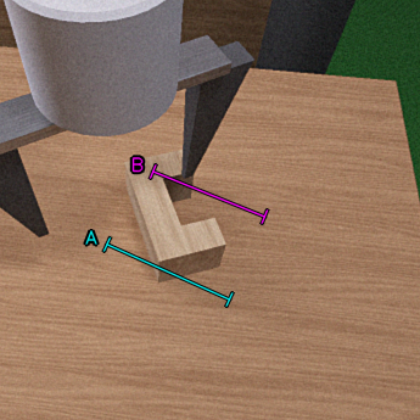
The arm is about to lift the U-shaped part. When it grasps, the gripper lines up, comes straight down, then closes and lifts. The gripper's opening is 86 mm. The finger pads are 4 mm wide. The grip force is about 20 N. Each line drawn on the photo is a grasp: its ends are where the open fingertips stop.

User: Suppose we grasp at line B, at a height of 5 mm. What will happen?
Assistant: A finger catches its edge, and pushes it aside.
